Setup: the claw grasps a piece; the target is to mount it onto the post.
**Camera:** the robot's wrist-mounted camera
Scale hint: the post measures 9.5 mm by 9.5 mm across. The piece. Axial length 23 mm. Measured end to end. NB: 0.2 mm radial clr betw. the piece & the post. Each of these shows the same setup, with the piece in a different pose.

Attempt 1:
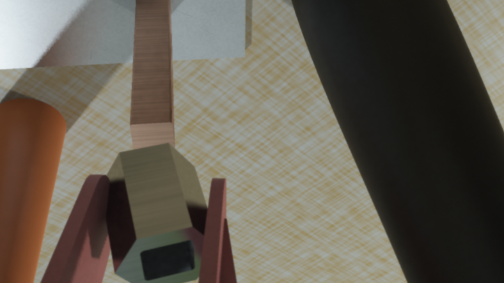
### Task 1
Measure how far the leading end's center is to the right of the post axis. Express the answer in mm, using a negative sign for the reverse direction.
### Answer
-1
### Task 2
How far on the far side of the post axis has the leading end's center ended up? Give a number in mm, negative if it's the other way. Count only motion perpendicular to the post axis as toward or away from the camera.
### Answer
-1
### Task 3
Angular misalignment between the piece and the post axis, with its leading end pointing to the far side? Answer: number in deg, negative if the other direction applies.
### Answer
1.5
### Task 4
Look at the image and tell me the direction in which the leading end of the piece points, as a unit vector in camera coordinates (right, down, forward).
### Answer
[-0.30, -0.66, 0.69]

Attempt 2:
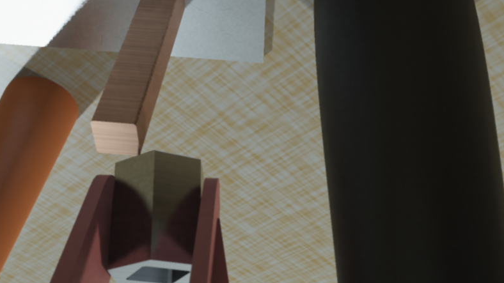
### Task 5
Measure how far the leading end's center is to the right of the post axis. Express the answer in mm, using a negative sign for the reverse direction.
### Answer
11
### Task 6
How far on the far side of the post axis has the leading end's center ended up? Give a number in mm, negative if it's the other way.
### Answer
2
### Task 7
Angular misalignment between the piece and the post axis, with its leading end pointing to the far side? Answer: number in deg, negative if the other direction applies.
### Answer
-13.4
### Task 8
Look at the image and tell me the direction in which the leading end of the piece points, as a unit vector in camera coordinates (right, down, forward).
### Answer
[-0.05, -0.87, 0.49]

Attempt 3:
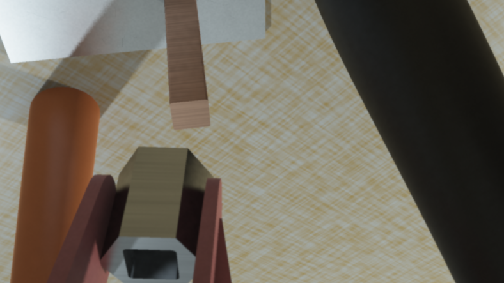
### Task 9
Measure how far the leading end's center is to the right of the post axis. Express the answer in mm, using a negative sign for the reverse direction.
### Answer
-6
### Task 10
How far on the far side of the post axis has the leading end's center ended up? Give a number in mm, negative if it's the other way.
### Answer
-7
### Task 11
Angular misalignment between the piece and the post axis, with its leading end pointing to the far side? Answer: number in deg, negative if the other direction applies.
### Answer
0.6
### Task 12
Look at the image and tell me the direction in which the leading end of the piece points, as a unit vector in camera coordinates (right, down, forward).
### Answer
[0.01, -0.69, 0.72]
